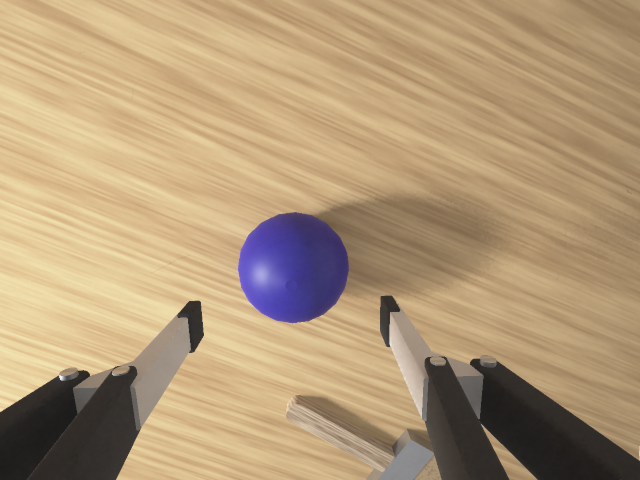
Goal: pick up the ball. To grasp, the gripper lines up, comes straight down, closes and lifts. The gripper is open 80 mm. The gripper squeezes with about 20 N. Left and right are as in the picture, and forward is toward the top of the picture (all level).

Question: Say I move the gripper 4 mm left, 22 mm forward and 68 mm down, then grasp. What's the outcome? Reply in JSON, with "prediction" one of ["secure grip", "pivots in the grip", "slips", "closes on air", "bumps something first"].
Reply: {"prediction": "slips"}

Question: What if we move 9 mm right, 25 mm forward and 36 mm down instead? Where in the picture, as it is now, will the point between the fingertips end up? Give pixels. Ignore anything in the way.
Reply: [310, 244]

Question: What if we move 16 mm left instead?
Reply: [255, 316]
